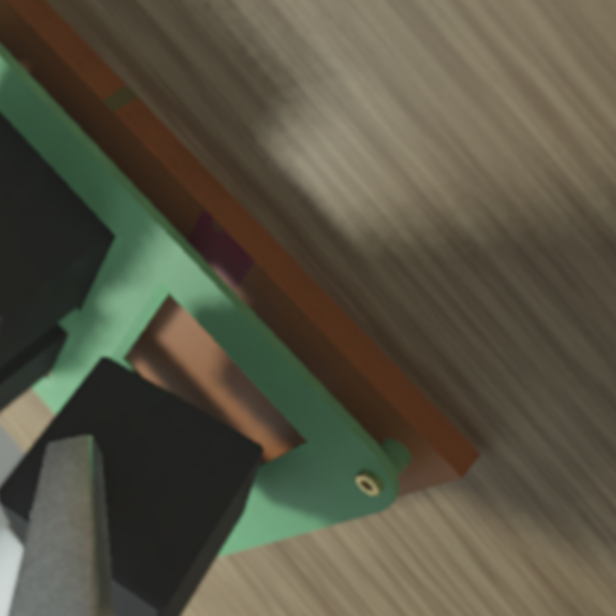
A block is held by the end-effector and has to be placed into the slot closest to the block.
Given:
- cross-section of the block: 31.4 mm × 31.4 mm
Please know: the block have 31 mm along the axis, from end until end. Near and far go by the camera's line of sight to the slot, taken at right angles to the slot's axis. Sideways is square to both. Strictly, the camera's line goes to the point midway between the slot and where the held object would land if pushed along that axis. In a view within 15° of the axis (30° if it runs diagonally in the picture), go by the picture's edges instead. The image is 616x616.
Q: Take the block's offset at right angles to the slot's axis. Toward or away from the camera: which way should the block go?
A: Toward the camera

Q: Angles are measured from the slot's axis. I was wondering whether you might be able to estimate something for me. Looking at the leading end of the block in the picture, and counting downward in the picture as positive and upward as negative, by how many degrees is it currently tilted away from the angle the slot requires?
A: -11.4°

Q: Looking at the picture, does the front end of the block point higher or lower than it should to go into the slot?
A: higher

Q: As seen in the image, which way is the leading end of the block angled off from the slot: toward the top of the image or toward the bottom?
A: top

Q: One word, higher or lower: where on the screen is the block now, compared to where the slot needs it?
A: lower

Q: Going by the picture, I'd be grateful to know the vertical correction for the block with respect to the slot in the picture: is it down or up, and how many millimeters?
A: Up, 2.4 mm

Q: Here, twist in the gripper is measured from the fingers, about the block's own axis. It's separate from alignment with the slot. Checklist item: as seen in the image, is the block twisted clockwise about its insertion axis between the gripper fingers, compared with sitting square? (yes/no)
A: Yes

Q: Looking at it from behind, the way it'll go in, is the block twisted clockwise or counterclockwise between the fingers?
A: clockwise

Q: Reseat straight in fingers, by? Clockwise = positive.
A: -20.6°

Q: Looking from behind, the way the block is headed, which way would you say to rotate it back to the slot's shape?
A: Clockwise.

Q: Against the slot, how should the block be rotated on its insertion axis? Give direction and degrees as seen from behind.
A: Clockwise 18.1°
